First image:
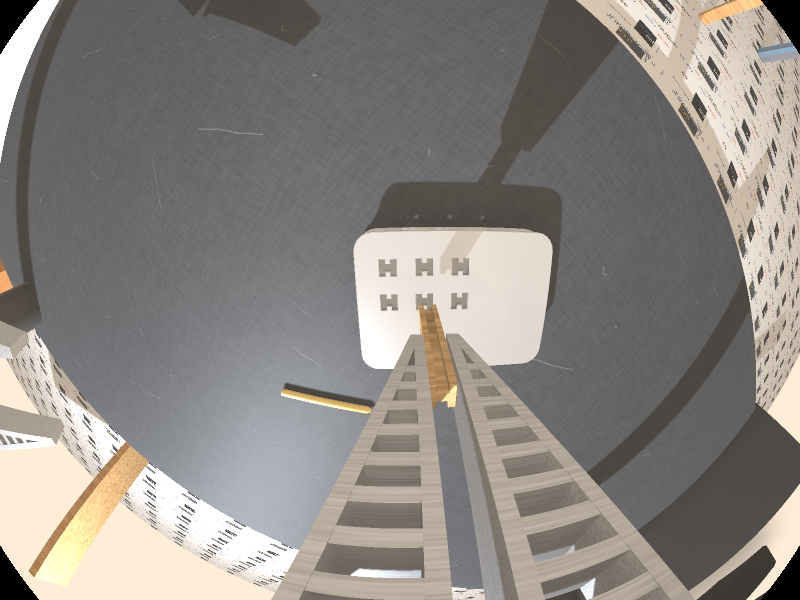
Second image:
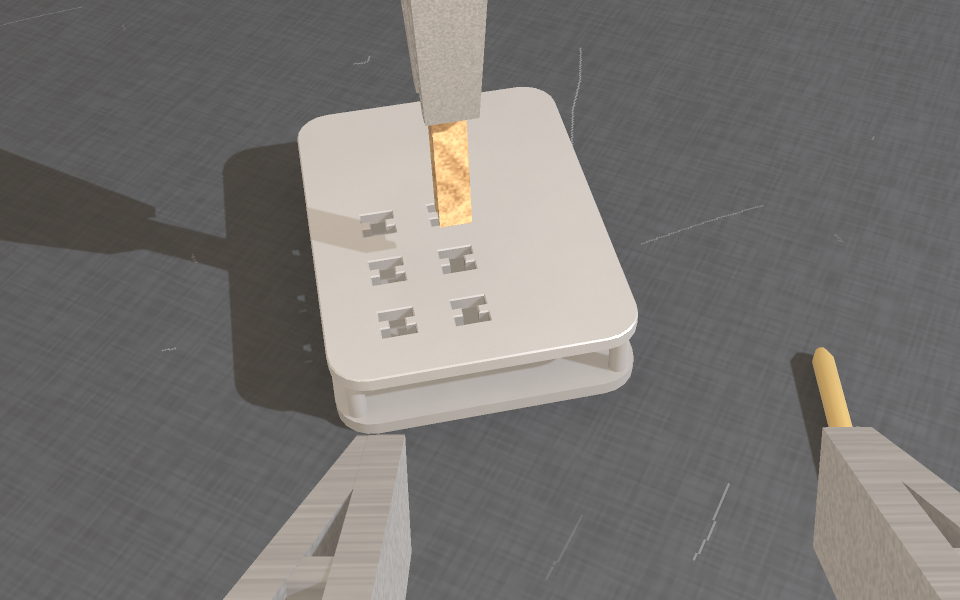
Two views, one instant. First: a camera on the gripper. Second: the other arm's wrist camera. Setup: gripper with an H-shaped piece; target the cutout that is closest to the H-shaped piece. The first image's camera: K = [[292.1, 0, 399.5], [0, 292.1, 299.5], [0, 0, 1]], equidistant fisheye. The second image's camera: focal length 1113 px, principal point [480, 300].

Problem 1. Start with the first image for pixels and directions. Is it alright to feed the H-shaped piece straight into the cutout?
Yes. It's lined up and straight, so guide it straight in.
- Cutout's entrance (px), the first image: [424, 301]
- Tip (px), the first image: [427, 312]
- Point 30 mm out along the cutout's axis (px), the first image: [428, 324]
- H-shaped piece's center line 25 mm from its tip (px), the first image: [431, 335]
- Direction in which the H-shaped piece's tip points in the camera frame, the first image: [0.02, -0.33, 0.94]
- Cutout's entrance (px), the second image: [456, 259]
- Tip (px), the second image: [453, 215]
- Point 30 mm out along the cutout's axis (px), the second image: [450, 174]
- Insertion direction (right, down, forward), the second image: [0.03, 0.68, 0.73]
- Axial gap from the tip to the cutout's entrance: 16.0 mm
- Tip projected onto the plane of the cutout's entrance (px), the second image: [456, 258]
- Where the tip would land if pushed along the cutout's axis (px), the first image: [425, 301]
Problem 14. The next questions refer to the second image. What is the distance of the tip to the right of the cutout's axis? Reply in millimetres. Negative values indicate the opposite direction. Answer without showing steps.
-0.1
